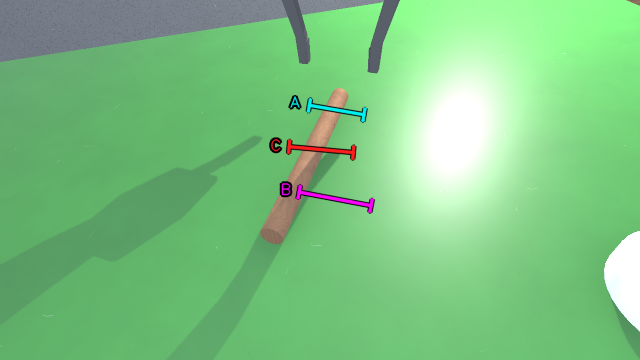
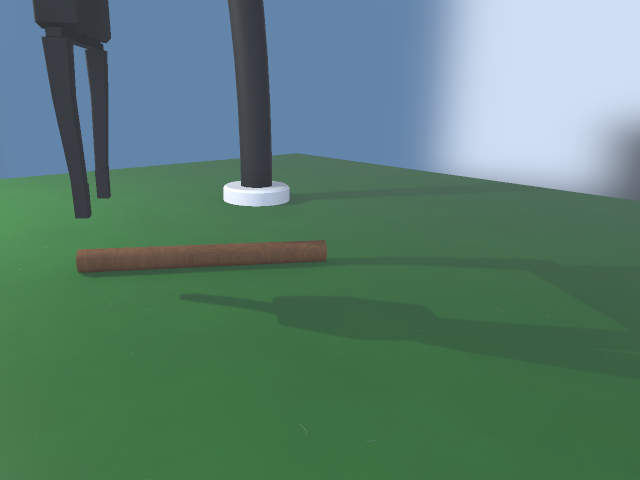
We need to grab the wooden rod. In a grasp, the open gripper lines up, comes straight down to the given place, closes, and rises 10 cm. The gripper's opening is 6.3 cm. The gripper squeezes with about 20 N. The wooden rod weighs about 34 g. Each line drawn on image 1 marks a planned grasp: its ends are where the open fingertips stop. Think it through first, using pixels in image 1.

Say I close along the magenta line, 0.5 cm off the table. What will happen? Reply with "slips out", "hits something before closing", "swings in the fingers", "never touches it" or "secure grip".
Open fingertips: (299, 192) and (371, 205)
Way in: a finger hits the wooden rod at (292, 183).
Answer: hits something before closing
